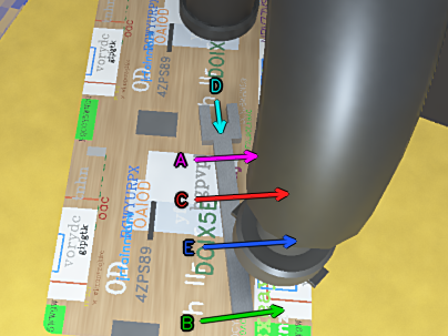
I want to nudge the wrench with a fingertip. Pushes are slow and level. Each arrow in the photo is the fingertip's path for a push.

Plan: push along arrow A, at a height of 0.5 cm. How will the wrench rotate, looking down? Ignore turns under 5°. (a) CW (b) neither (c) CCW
a
